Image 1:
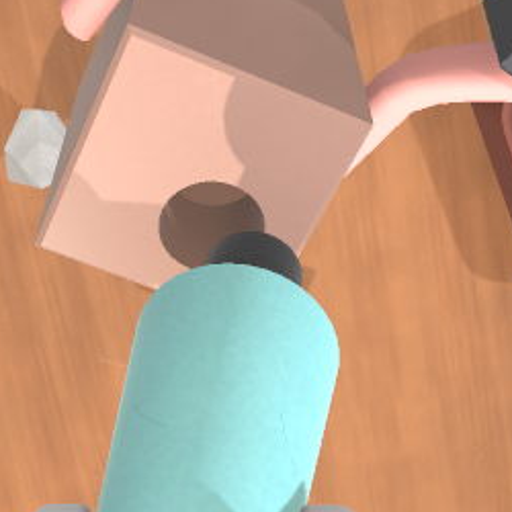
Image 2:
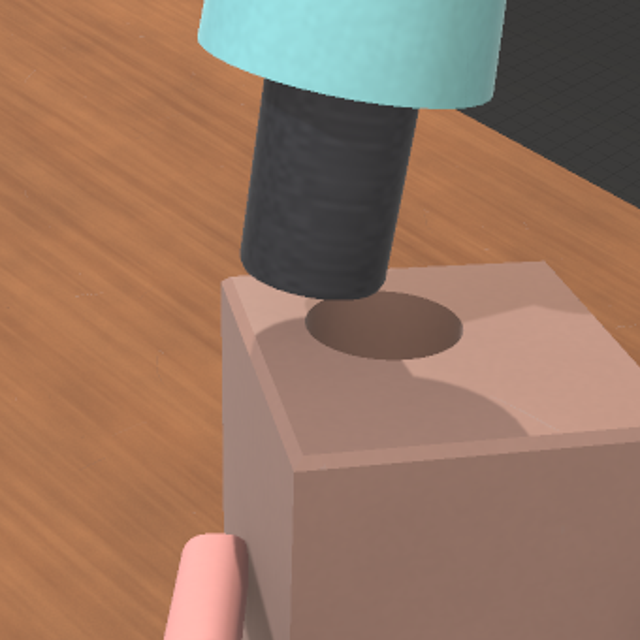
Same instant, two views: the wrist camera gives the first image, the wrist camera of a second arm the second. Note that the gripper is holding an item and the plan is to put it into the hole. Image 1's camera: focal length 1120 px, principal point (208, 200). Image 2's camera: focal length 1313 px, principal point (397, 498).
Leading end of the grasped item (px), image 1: (253, 271)
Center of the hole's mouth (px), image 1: (211, 228)
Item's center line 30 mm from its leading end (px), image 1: (216, 437)
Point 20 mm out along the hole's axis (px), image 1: (208, 329)
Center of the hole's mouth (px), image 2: (384, 323)
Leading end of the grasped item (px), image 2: (312, 272)
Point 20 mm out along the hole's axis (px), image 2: (400, 72)
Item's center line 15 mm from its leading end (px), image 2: (344, 79)
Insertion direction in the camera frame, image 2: [-0.06, 0.84, 0.54]
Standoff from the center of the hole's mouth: 4 mm
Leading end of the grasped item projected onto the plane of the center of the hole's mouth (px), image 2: (310, 323)
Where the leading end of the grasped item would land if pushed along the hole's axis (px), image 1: (253, 251)

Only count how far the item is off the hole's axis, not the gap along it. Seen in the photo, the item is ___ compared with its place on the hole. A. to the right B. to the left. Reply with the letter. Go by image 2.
B

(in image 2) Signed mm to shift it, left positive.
-6 mm

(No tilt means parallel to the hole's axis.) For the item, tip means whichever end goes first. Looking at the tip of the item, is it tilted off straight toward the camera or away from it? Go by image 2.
Toward

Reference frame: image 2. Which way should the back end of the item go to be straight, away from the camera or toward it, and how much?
Toward the camera, 3 degrees.

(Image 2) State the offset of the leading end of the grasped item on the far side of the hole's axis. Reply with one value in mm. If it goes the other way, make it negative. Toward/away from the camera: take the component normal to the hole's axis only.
-1

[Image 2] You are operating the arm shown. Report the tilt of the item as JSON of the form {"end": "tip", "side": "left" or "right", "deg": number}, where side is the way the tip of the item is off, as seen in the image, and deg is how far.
{"end": "tip", "side": "left", "deg": 7}

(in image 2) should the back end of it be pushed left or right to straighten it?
left

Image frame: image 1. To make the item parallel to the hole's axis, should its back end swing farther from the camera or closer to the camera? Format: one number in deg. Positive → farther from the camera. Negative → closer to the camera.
+2

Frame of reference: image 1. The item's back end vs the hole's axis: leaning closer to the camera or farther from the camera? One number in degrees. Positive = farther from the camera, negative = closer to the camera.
-2
